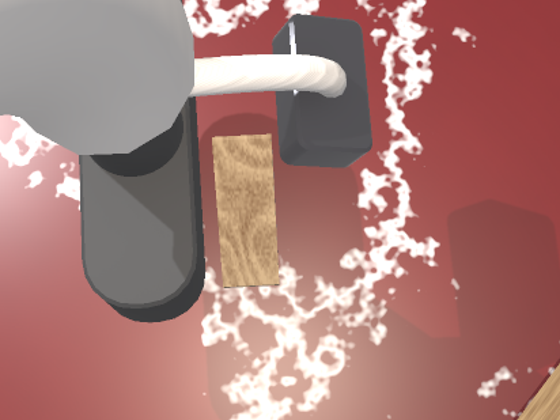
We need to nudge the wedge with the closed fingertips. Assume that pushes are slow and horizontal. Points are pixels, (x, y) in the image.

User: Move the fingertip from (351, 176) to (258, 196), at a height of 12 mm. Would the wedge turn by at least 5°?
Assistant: No.
